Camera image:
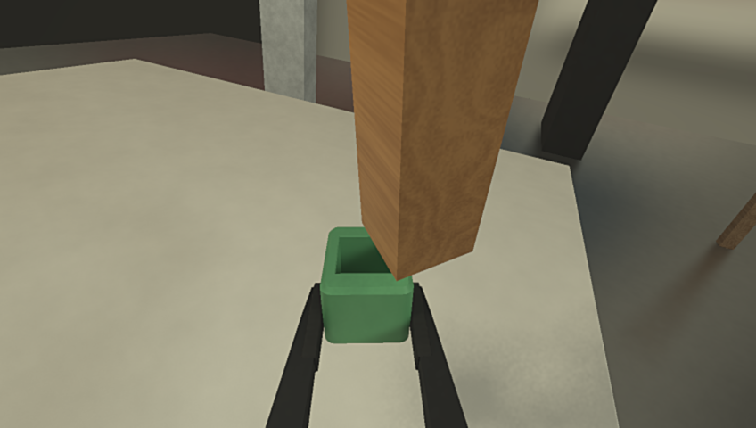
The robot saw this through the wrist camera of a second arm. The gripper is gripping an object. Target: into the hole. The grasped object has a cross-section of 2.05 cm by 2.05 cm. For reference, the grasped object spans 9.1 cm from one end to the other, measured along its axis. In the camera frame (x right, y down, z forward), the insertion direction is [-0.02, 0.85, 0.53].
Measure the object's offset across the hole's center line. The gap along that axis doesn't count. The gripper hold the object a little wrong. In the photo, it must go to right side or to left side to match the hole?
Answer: Left side
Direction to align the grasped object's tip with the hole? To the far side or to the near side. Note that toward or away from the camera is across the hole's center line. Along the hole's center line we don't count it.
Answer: Far side
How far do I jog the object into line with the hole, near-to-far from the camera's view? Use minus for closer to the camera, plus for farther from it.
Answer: +28.8 mm
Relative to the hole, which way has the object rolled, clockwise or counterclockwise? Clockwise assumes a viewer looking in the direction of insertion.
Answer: Counterclockwise
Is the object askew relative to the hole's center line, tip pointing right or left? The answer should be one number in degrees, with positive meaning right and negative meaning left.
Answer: 1
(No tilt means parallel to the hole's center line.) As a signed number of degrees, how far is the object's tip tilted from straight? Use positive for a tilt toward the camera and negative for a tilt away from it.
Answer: -12°
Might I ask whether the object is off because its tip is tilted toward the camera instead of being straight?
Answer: No
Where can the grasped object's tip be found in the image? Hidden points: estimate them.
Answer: [414, 236]
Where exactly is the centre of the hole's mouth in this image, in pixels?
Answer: [366, 253]
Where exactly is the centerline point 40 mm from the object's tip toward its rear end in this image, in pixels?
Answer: [427, 78]
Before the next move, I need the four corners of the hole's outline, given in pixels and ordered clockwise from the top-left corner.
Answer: [339, 236], [393, 236], [397, 272], [335, 272]
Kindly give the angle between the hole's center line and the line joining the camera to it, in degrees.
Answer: 52°
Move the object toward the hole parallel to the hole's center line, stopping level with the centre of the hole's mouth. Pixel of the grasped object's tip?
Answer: [407, 315]
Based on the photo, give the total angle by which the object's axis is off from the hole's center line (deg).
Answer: 12°
